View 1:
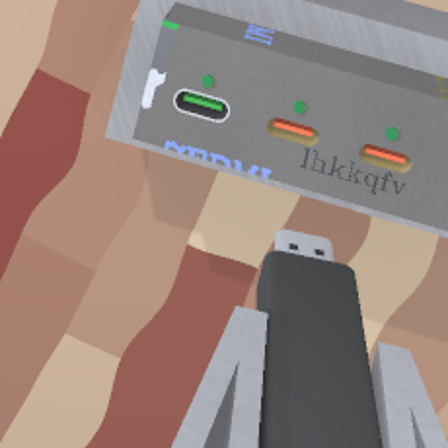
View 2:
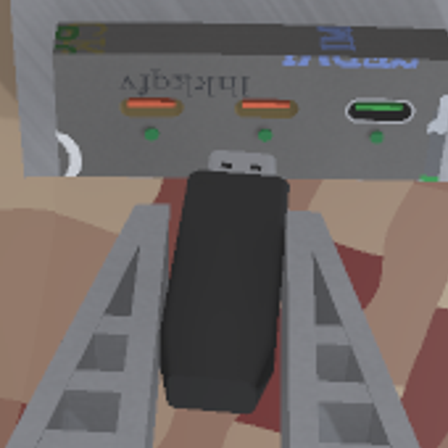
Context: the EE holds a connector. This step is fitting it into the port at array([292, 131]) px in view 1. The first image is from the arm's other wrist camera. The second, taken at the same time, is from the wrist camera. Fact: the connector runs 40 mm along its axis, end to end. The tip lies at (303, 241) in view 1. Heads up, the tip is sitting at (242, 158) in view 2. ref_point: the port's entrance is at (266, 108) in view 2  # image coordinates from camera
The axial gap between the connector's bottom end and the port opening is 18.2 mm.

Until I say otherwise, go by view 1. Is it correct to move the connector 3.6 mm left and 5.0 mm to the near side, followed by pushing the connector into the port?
No. Tilt the connector's rear end 6.7 deg left, pivoting on its tip. Then make that move, and slide it straight in.
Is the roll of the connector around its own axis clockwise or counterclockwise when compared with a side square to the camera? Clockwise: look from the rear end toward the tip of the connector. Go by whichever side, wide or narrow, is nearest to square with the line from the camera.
Clockwise
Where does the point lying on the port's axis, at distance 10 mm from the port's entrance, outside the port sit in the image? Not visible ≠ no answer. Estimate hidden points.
(287, 167)
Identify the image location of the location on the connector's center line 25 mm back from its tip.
(314, 414)
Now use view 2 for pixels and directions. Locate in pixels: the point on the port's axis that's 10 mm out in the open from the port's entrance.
(270, 150)
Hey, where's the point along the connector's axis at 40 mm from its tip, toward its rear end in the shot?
(211, 391)
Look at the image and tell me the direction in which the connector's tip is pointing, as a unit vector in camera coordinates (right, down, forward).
[0.11, -0.70, 0.71]
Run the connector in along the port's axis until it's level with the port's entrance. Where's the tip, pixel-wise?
(237, 81)
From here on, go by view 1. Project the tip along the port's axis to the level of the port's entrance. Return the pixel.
(310, 164)
